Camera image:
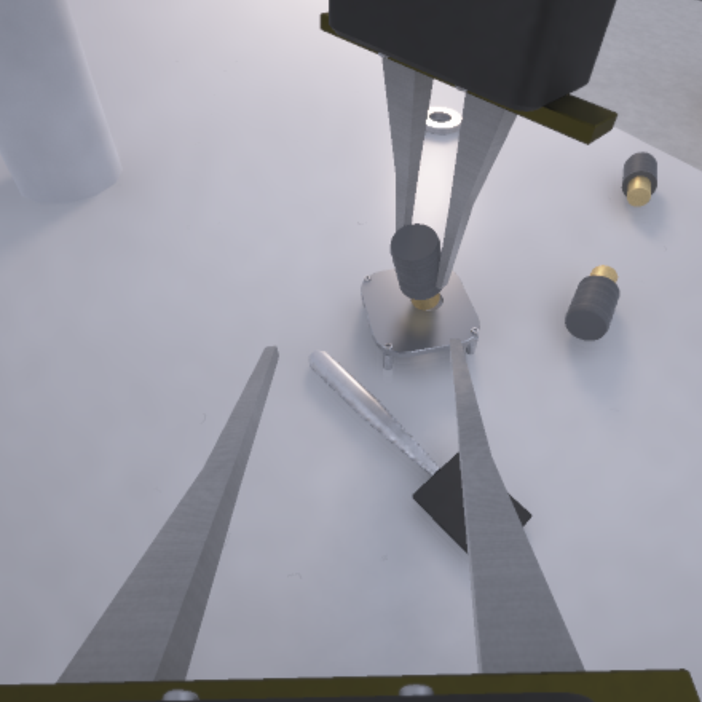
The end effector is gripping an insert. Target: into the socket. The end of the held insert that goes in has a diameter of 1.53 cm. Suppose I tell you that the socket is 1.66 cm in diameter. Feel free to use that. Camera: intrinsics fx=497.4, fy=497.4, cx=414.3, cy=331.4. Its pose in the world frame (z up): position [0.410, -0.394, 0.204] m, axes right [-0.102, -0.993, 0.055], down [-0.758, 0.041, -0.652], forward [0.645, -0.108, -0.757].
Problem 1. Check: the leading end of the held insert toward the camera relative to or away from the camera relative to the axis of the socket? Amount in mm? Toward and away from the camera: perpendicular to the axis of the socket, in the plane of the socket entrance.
Toward, 2 mm
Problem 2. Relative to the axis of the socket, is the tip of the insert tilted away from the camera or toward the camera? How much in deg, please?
Away, 11°
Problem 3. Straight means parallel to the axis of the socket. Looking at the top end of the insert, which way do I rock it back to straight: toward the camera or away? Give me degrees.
Away from the camera, 11°
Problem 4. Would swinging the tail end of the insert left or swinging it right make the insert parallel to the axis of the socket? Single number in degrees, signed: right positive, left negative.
+10
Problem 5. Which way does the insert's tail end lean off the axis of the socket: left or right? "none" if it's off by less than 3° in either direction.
Left
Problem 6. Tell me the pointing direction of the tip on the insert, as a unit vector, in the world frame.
[0.15, -0.20, -0.97]
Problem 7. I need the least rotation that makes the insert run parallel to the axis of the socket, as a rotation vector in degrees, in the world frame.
[12, 9, 0]
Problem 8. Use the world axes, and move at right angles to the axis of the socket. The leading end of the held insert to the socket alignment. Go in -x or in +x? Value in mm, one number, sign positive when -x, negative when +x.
-1
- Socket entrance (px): [427, 299]
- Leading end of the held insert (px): [425, 298]
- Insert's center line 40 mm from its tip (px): [415, 249]
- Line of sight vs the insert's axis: 35°
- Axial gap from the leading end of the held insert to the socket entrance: 2 mm
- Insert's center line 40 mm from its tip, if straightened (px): [431, 238]
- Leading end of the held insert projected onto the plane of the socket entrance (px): [425, 301]
